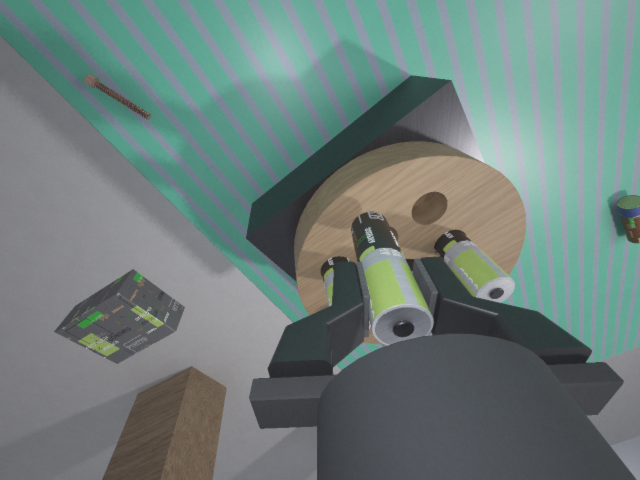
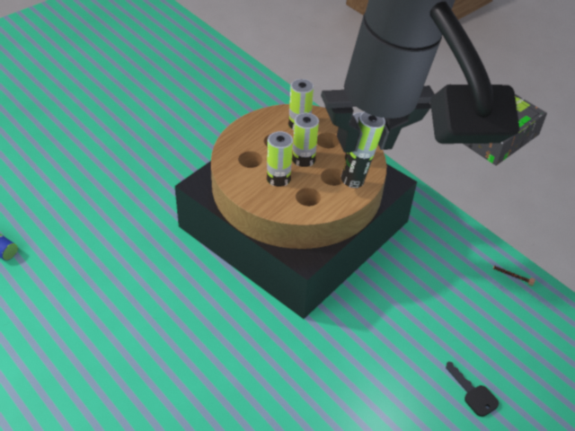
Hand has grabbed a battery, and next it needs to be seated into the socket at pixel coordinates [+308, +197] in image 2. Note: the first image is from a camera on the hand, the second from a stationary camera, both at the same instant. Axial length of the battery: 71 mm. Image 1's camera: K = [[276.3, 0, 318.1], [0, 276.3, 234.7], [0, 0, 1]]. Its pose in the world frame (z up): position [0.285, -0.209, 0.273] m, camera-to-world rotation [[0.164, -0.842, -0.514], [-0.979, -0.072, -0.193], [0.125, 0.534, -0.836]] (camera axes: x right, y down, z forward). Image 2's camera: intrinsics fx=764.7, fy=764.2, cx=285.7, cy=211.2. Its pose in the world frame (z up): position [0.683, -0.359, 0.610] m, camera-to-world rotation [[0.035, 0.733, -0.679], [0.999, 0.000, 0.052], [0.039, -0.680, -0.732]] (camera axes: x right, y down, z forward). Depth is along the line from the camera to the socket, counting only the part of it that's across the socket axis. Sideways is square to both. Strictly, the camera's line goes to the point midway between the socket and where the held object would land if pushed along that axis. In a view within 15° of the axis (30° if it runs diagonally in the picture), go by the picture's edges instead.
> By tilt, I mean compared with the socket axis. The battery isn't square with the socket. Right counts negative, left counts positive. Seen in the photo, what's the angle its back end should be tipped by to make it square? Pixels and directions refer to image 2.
7.3°

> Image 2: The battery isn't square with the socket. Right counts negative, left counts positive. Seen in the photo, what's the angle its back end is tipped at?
-7.3°

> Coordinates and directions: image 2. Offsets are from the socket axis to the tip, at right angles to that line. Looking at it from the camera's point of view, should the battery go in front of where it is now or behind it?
front
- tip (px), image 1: [369, 228]
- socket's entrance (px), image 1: [429, 208]
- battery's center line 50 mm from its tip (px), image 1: [389, 288]
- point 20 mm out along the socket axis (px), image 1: [446, 225]
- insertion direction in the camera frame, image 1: [-0.13, -0.53, 0.84]
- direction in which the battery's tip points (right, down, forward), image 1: [0.00, -0.51, 0.86]
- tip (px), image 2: [352, 179]
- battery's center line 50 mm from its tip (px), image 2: [366, 137]
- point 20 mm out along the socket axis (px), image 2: [309, 180]
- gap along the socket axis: 11 mm
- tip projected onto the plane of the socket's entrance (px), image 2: [351, 188]
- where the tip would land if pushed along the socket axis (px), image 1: [364, 218]

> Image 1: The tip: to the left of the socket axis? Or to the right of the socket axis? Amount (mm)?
left, 33 mm

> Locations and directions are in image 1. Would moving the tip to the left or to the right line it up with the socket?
right
